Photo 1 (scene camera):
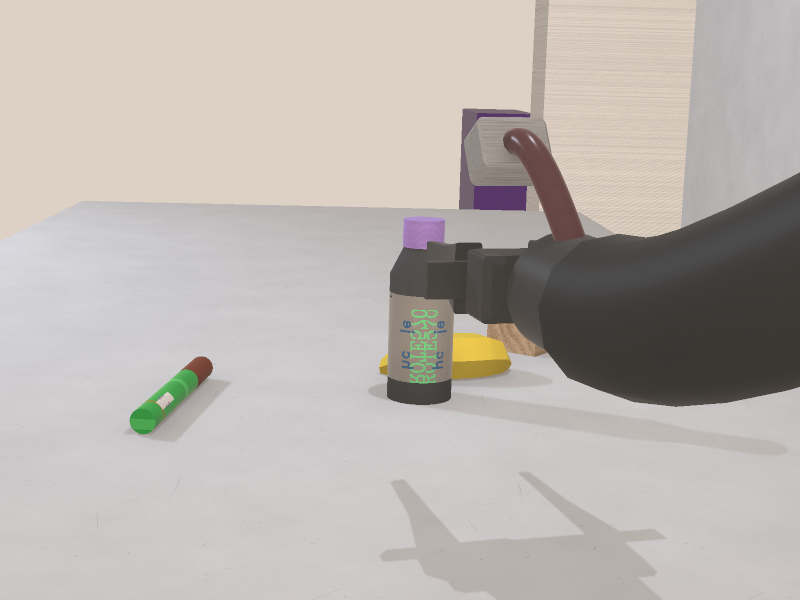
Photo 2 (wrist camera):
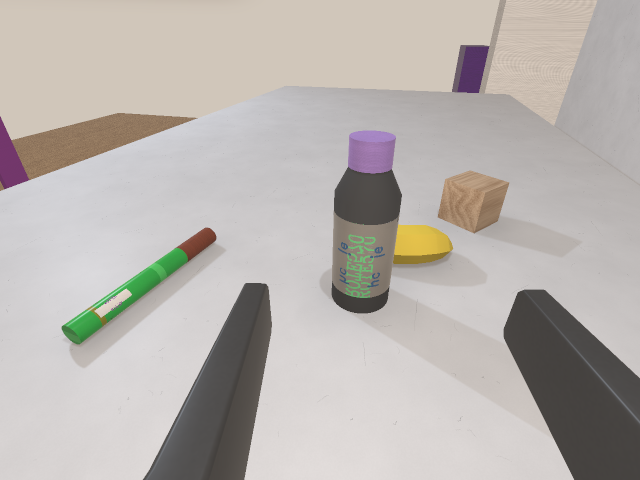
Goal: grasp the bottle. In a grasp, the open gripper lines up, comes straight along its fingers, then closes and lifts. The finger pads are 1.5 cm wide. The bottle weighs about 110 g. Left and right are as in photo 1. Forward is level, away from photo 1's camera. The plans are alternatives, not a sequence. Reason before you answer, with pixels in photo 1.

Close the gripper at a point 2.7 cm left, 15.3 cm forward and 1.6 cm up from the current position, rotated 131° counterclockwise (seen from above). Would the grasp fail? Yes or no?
Open fingertips: (394, 192) and (462, 198)
Their height above the table: 13.8 cm
Way in: clear.
Between the pads: nothing. They close 0.8 cm to the side of it.
Answer: Yes

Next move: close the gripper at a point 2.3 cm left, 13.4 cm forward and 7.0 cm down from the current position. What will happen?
Open fingertips: (390, 328) and (467, 326)
Their height above the table: 5.2 cm
Way in: clear.
The fingers overlap it by 0.6 cm from their tips.
They only catch its edge, so the first finger pushes it aside.
Answer: A finger catches its edge, and pushes it aside.

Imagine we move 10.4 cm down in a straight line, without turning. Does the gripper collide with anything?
Path of the gripper's tip: (481, 253) to (474, 435)
Height above the table: 12.2 cm to 1.8 cm
After 9.5 cm, the body of the gripper hits the table at (550, 543).
Answer: Yes.
